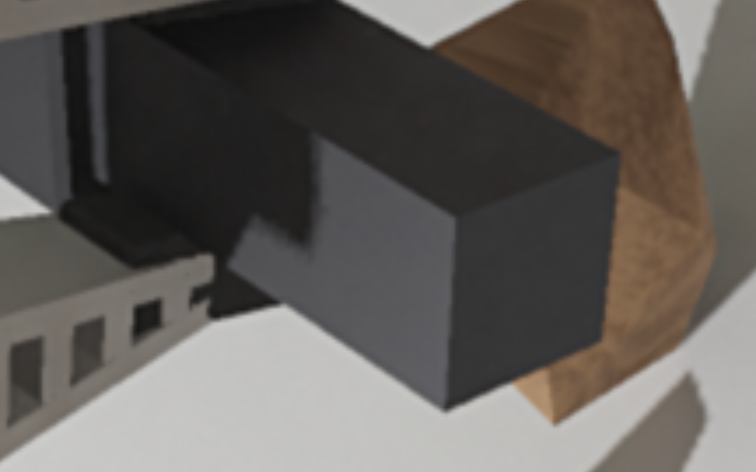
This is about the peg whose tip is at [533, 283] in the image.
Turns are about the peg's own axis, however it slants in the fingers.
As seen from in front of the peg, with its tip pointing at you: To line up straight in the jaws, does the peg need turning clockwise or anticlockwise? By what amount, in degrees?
7.5° clockwise
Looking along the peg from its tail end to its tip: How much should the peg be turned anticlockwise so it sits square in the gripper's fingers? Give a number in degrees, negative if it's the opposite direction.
+7.5
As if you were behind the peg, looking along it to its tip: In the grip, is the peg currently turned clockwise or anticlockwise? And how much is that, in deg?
7.5° clockwise
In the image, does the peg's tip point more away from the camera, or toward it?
toward
